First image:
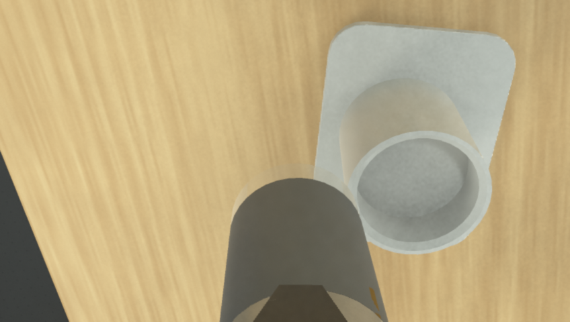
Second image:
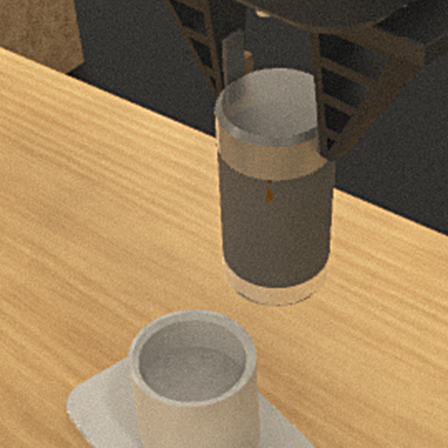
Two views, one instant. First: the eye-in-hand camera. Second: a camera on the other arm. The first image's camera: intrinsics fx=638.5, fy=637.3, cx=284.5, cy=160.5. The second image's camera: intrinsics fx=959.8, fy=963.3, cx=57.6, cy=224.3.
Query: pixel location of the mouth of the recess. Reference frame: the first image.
(418, 195)

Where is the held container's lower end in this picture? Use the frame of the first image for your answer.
(294, 217)

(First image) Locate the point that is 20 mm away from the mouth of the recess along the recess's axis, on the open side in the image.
(430, 232)

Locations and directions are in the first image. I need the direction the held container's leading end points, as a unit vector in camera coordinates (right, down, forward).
[-0.02, -0.40, 0.92]

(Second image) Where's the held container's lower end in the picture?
(275, 269)

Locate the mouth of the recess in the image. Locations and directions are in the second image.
(191, 355)

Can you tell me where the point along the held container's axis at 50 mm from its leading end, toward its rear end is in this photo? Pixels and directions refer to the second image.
(275, 165)

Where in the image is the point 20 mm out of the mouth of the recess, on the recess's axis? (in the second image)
(186, 316)

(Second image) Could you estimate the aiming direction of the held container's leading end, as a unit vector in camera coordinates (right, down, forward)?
[0.16, 0.69, 0.70]

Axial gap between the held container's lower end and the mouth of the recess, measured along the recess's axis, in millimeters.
17.8 mm

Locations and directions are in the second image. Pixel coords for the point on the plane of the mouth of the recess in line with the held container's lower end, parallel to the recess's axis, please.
(276, 305)

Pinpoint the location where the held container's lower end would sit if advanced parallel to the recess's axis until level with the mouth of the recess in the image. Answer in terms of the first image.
(295, 186)

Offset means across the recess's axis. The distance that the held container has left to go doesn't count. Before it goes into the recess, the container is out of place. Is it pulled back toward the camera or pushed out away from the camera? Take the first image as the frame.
Pulled back

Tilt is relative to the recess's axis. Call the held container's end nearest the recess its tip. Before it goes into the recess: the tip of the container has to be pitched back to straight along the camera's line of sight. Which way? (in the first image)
Toward the lens

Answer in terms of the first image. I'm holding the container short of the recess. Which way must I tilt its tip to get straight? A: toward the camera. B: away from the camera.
A

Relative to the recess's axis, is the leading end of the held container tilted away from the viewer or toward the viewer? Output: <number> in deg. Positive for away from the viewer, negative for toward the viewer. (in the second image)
+4.9
